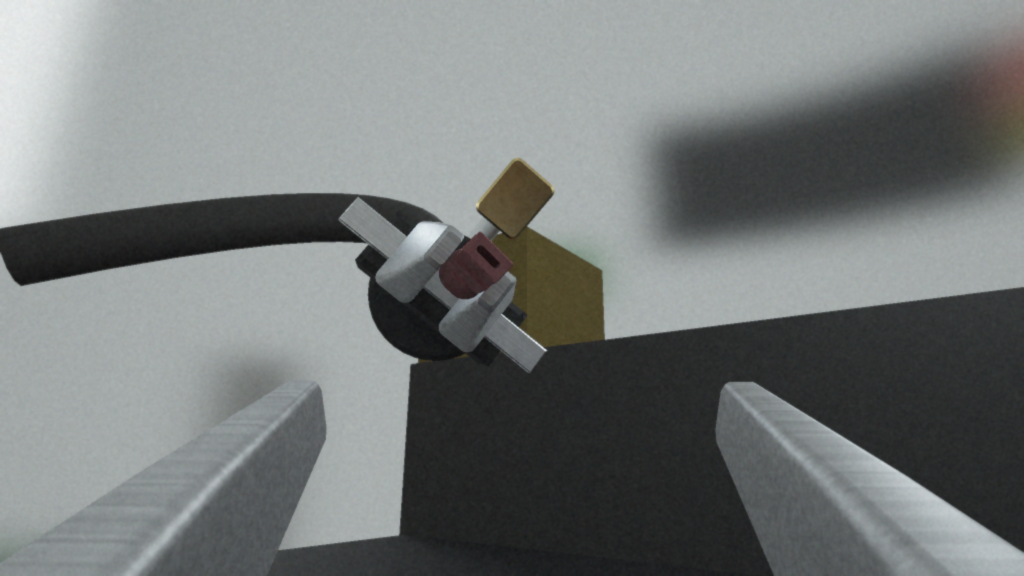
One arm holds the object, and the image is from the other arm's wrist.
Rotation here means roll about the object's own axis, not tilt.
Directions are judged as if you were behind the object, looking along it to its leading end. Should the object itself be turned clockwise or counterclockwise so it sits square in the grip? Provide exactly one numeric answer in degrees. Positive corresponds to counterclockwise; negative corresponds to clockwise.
-5
